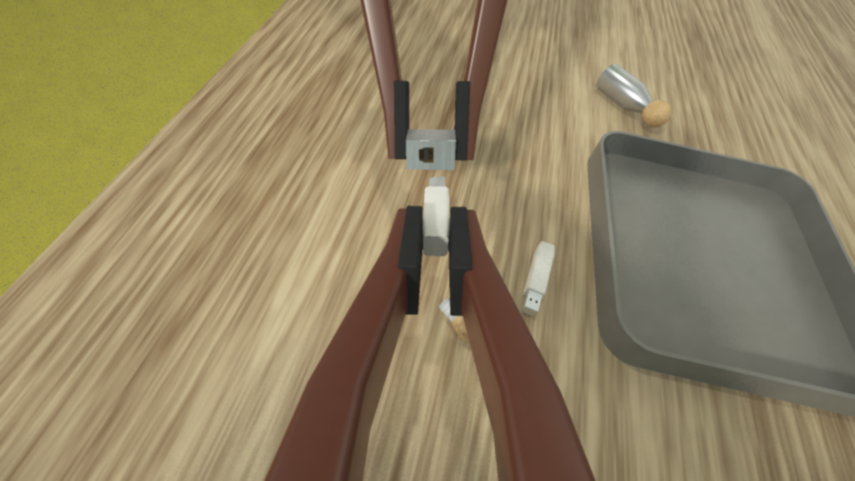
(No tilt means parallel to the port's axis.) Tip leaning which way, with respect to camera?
Toward the camera.
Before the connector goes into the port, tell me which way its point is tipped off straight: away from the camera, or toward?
Toward
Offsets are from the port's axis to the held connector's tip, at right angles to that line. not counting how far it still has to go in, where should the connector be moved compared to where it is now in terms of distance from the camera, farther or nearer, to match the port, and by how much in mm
nearer, 4.8 mm
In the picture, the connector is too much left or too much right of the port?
Too much right
